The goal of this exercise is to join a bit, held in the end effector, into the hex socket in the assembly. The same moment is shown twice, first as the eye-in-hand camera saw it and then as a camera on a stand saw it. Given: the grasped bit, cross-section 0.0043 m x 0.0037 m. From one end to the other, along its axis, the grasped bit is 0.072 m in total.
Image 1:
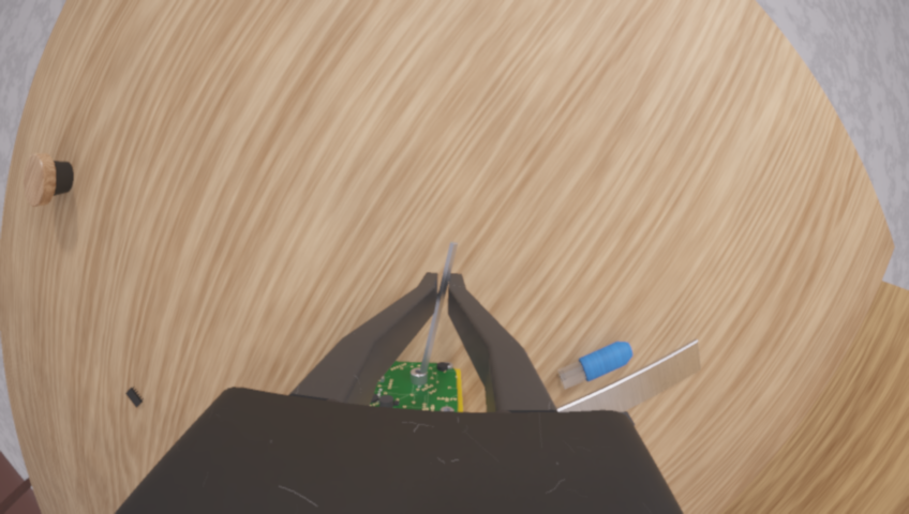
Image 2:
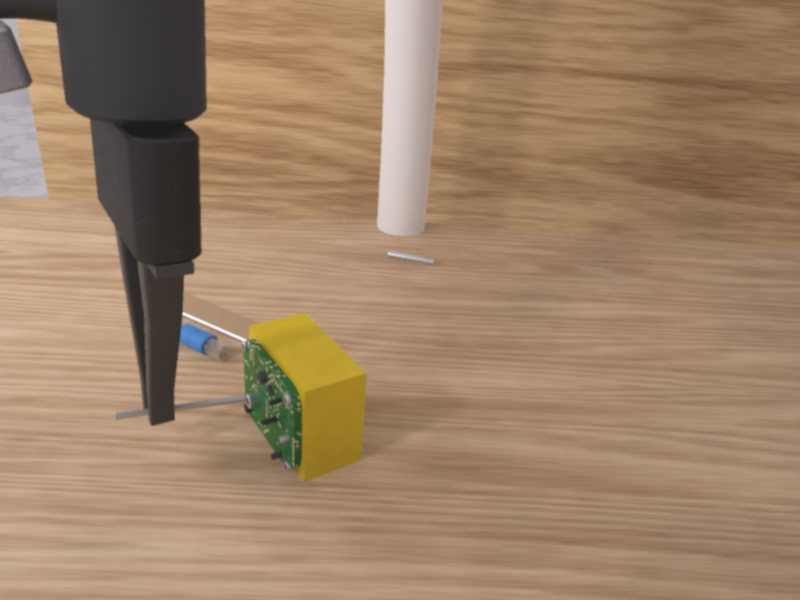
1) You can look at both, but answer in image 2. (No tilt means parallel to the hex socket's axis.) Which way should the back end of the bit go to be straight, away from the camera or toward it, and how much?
Toward the camera, 7.8 degrees.

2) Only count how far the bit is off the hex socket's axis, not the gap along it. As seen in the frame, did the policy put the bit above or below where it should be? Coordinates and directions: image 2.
Above

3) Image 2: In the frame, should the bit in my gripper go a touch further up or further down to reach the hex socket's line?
down

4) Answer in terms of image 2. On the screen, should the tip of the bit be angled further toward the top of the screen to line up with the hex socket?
Yes

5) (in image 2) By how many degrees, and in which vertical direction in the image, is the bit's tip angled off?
8.5° down

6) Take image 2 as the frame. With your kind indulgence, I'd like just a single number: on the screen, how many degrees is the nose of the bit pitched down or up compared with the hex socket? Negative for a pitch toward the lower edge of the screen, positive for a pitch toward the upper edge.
-8.5°

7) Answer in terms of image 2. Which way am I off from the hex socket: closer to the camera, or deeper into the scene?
Deeper into the scene.
